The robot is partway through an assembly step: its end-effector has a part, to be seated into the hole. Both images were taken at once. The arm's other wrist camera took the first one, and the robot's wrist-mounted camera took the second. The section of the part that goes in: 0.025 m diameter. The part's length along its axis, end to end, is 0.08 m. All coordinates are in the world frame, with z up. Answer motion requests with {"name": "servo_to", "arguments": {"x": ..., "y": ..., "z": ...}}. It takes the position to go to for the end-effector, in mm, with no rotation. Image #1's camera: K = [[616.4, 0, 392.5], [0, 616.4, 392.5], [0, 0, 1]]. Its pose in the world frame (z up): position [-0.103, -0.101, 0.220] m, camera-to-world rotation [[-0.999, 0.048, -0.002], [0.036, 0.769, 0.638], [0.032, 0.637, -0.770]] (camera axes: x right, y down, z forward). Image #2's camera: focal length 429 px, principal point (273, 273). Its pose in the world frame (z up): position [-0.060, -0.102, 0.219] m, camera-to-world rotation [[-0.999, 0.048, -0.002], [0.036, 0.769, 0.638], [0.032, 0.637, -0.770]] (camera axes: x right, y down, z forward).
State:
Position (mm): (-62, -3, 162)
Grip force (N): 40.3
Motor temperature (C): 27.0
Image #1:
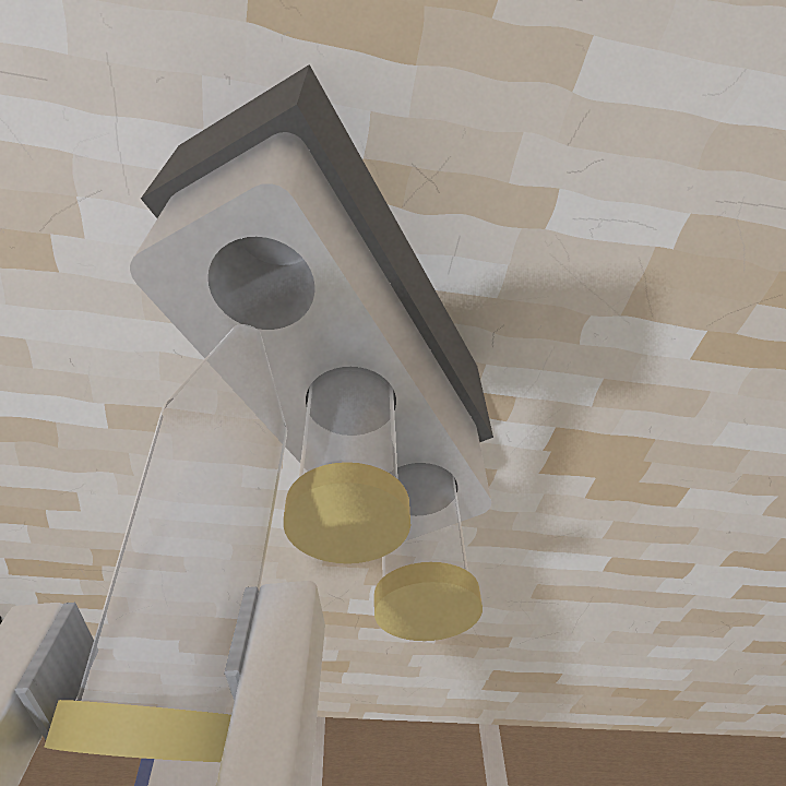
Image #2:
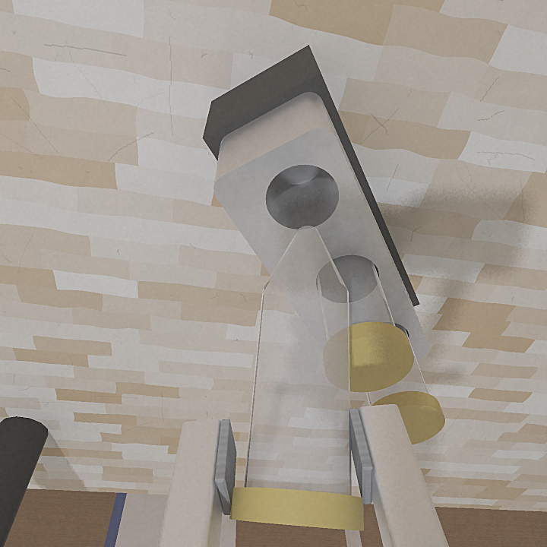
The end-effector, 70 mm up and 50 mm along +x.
{"name": "servo_to", "arguments": {"x": -12, "y": -3, "z": 232}}
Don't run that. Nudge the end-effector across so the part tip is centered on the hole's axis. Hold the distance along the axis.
{"name": "servo_to", "arguments": {"x": -62, "y": -2, "z": 162}}
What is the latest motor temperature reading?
27.0 C
